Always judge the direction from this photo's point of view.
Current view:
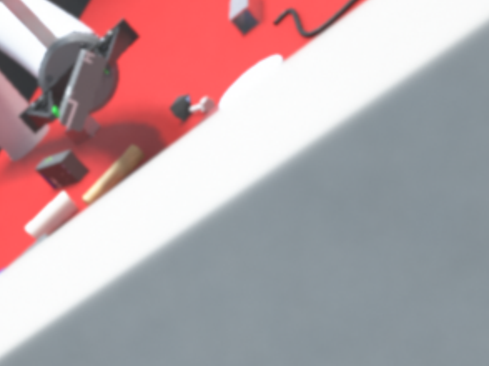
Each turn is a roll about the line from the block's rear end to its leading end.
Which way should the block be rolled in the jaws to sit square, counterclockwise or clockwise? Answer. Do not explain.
Clockwise
